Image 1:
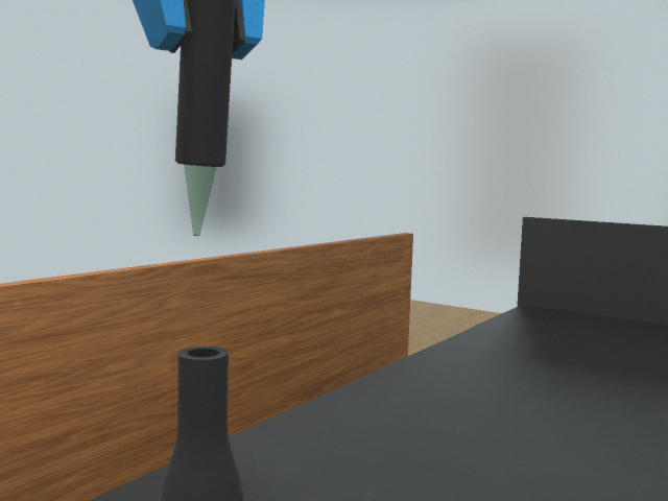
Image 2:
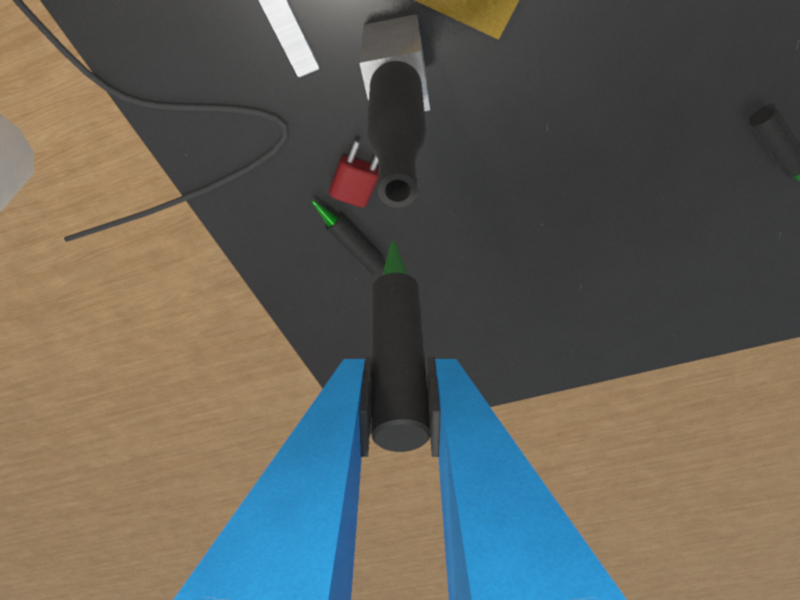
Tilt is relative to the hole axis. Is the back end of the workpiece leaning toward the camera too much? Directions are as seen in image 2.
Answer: No

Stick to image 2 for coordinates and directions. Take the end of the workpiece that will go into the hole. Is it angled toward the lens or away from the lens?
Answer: Toward the lens

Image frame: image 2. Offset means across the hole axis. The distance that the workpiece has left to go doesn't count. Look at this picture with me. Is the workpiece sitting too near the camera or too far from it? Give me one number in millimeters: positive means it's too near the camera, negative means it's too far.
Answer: +3 mm

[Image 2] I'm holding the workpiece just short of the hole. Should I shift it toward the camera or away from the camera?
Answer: I should shift it away from the camera.

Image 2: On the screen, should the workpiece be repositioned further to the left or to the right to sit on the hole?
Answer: It should be repositioned further to the right.

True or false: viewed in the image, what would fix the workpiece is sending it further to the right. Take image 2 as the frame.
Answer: True
